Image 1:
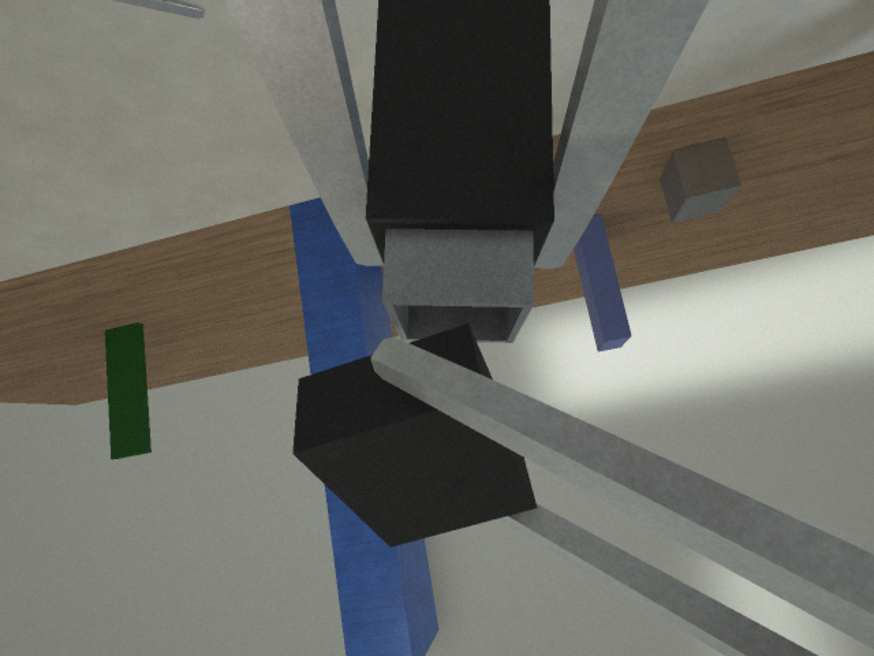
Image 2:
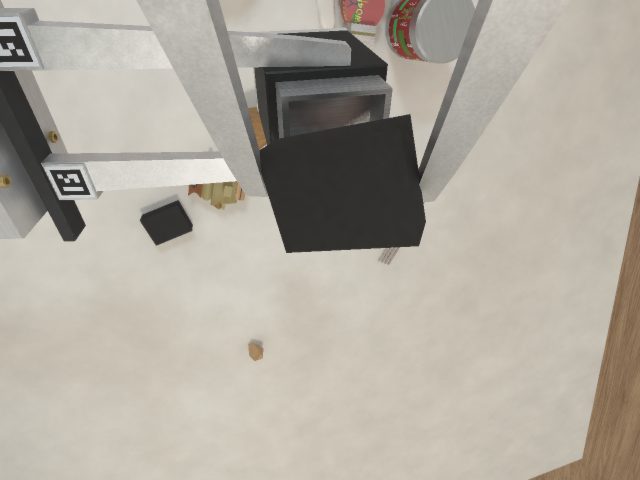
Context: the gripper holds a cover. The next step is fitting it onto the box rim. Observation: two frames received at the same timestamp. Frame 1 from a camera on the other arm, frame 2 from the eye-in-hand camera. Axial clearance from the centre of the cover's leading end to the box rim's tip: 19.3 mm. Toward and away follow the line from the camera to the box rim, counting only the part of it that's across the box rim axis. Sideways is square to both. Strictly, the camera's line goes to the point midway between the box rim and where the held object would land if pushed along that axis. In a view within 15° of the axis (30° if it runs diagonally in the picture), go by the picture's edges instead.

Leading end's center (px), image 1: [421, 413]
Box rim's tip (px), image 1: [457, 325]
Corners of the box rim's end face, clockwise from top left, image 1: [382, 301], [534, 304], [512, 342], [401, 340]
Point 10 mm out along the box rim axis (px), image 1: [456, 370]
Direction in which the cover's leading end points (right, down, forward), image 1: [-0.12, -0.70, 0.70]
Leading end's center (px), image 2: [351, 179]
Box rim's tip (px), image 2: [337, 133]
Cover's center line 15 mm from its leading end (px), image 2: [337, 196]
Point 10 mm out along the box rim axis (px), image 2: [344, 145]
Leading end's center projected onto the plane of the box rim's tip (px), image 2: [336, 152]
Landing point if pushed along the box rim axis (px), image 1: [424, 324]
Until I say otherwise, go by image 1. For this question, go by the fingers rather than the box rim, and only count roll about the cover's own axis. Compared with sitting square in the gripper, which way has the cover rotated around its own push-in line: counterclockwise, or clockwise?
It has rotated counterclockwise, by 15 degrees.
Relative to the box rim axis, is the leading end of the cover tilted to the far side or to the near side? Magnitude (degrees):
Far side, 33°
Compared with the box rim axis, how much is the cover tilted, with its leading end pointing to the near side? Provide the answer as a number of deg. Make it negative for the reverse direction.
-33
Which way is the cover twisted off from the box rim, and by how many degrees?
Counterclockwise, 15°
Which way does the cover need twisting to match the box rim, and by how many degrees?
Clockwise, 15°
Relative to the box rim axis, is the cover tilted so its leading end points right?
No
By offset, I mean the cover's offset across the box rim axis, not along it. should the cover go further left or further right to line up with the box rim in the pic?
further right
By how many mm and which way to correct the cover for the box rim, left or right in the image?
7.3 mm right
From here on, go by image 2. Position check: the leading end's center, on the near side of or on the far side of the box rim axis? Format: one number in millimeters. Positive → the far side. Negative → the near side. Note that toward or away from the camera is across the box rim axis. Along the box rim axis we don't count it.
6.5
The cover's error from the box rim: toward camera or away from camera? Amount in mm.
Away from camera, 6.5 mm.
